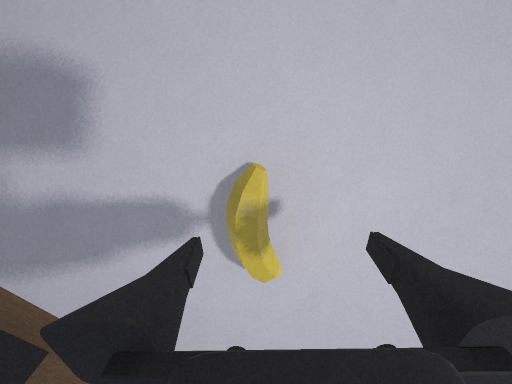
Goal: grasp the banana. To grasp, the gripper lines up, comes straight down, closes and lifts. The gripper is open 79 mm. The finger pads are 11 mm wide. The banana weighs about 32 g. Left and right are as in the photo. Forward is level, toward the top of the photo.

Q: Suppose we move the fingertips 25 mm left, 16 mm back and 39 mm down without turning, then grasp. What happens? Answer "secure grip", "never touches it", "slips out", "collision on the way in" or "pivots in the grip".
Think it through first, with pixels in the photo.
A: Open fingertips: [182, 223] and [298, 220]
Their height above the table: 6 mm
Way in: clear.
The fingers overlap it by 17 mm from their tips.
Width at the pads: 27 mm
Once gripped, the pads press on it head-on.
Weight: about 32 g
Center of mass: [253, 235], 11 mm horizontally from the middle of where it's gripped
The pads can hold that.
Answer: secure grip
